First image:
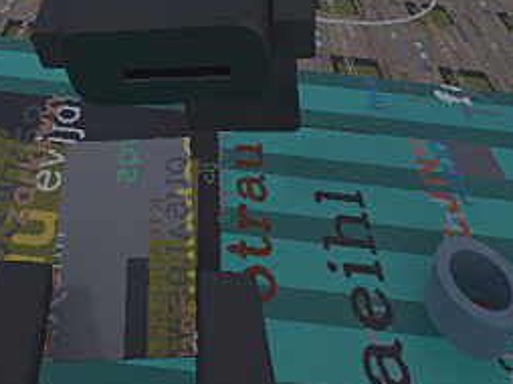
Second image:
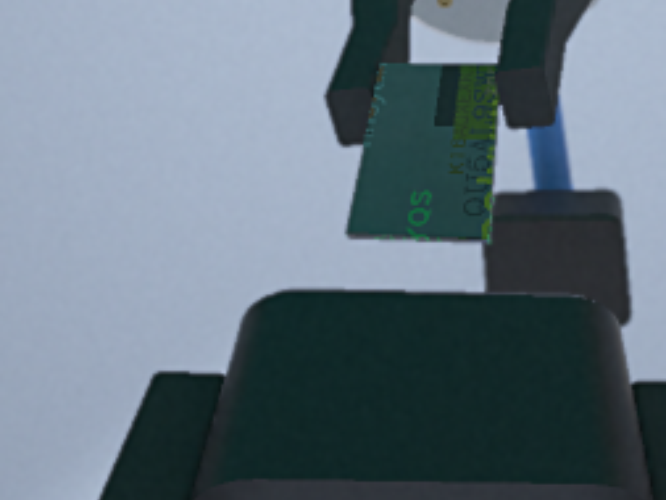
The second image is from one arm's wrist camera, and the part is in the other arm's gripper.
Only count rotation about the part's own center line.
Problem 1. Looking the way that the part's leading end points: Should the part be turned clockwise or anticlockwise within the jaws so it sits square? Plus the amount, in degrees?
clockwise, 7°
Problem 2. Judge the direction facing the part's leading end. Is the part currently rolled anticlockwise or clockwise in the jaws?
clockwise
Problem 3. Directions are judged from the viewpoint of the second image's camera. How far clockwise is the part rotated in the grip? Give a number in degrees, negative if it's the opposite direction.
7
